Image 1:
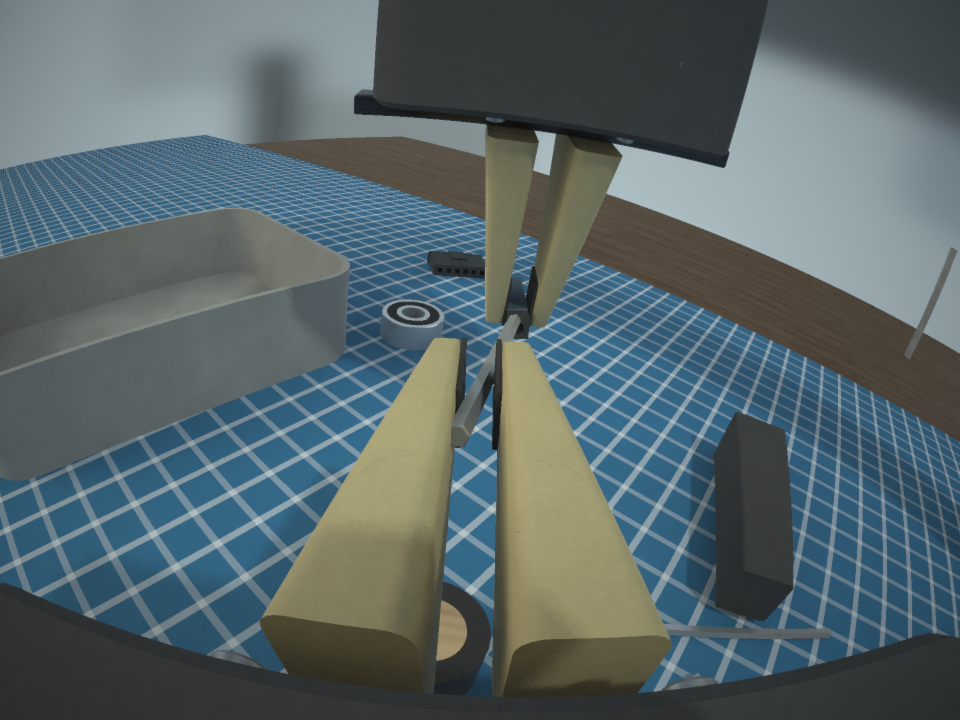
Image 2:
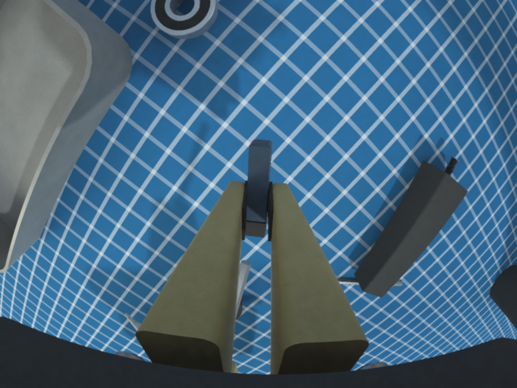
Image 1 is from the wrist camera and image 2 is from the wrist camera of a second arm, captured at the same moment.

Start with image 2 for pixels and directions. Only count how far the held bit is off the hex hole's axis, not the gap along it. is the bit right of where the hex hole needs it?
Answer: no

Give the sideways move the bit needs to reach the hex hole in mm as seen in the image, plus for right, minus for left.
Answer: +3.2 mm

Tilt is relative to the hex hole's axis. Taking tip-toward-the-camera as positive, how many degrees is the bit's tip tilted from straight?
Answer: -14 degrees

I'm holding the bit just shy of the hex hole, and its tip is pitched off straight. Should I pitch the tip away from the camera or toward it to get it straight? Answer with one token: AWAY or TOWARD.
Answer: TOWARD

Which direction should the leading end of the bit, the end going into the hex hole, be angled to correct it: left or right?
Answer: left

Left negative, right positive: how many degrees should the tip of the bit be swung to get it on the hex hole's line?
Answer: -12°

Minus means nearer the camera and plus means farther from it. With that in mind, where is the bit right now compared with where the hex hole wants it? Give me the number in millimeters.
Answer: -7.5 mm
